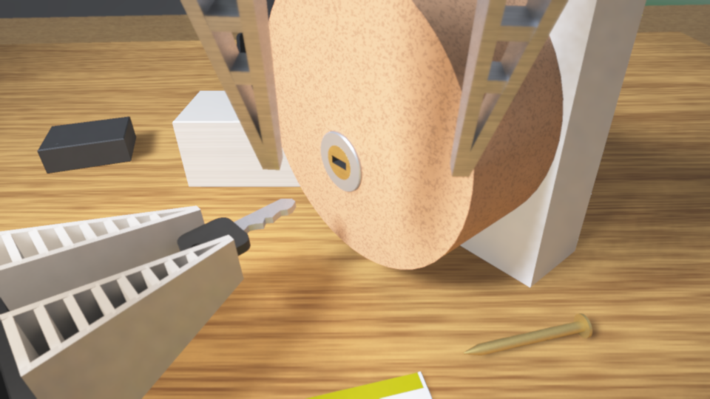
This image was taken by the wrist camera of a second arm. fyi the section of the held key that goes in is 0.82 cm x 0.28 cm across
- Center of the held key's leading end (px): [293, 202]
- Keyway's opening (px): [339, 162]
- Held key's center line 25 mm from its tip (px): [236, 231]
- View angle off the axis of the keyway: 59 deg
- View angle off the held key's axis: 65 deg
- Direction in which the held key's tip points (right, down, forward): [0.74, -0.41, 0.53]
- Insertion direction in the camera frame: [0.76, -0.37, 0.54]
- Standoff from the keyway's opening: 20 mm
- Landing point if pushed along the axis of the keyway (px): [334, 184]
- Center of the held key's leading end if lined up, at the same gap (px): [296, 180]
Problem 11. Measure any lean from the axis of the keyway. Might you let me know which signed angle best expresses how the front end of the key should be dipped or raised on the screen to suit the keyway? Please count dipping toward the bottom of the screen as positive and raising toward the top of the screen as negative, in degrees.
+2°
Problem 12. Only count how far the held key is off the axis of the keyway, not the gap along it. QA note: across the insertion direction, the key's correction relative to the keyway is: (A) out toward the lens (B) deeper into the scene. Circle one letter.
A
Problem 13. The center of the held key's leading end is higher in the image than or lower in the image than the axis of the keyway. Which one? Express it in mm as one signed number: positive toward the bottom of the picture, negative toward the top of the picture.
7
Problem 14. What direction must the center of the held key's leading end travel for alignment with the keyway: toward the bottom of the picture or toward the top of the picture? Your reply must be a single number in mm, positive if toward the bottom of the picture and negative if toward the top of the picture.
-7
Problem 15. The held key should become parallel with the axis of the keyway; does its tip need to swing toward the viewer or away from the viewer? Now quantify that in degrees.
0 deg
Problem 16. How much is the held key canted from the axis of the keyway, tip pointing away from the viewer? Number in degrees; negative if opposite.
0
